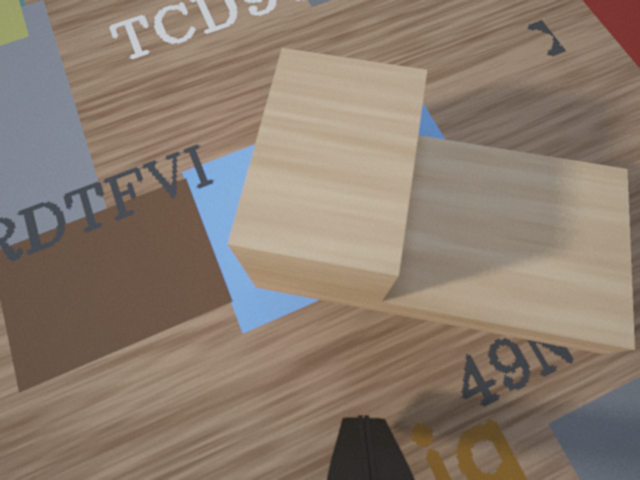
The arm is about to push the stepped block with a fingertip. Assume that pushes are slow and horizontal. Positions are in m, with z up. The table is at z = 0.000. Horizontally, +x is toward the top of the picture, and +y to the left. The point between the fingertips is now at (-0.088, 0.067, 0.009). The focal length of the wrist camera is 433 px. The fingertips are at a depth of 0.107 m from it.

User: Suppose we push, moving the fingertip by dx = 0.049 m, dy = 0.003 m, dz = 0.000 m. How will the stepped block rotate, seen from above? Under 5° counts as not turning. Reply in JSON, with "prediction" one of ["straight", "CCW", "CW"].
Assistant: {"prediction": "CW"}
